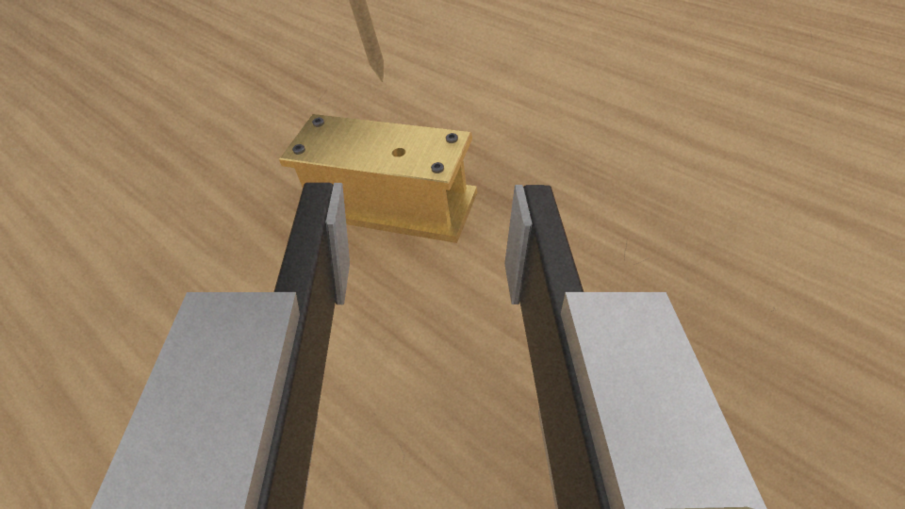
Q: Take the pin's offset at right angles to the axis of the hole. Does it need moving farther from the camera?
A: No.
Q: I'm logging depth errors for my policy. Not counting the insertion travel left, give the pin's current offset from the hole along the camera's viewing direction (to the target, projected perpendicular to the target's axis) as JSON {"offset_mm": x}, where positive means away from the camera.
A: {"offset_mm": 1.2}
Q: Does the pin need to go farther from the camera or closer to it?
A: Closer to the camera, by 1.2 mm.
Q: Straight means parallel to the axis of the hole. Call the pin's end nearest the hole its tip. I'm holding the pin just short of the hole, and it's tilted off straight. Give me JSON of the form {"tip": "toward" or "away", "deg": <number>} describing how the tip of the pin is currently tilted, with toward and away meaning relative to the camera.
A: {"tip": "toward", "deg": 2}
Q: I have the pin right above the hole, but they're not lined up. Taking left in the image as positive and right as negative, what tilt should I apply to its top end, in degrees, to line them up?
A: -4°
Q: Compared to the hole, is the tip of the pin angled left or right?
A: Right.
